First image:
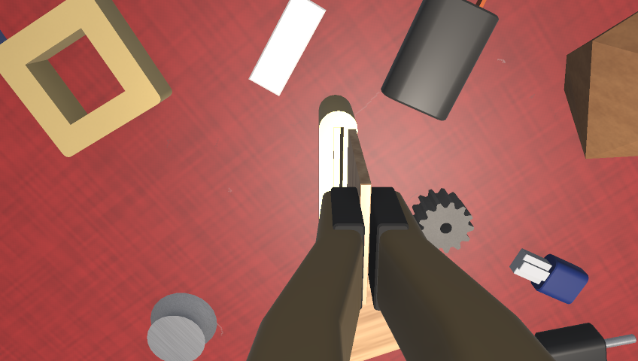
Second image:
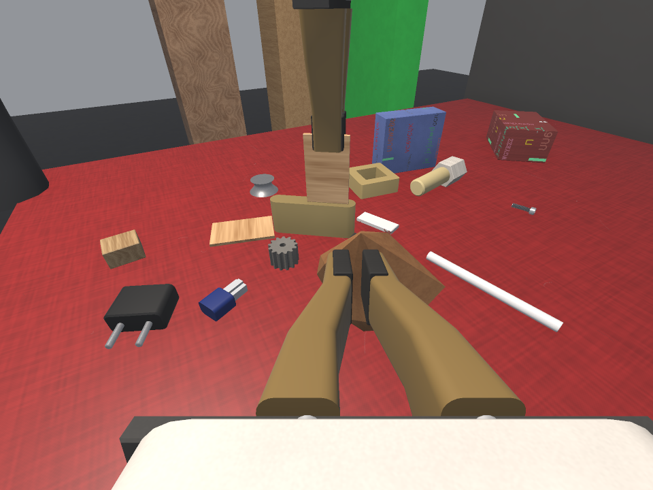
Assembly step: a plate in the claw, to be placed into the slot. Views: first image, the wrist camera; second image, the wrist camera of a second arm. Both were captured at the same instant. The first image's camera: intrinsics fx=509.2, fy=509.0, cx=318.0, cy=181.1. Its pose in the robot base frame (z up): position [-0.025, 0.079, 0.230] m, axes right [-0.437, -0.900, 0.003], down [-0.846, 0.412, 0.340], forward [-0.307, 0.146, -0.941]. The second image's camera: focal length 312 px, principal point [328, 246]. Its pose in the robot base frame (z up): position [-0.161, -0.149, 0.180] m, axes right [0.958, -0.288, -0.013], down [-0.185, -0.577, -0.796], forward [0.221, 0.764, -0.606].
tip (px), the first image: [350, 175]
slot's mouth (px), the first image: [338, 174]
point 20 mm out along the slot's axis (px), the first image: [340, 192]
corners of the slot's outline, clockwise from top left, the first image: [334, 127], [343, 127], [341, 218], [333, 218]
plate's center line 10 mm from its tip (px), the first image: [352, 184]
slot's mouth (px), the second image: [328, 201]
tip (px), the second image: [327, 202]
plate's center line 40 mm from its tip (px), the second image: [326, 160]
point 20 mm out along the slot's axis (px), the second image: [327, 182]
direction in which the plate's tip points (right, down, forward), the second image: [0.01, 0.80, 0.60]
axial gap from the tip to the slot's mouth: 0.003 m
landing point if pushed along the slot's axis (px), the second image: [327, 204]
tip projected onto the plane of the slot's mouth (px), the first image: [350, 173]
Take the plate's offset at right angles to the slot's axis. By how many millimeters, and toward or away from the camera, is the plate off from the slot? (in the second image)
5 mm toward the camera.
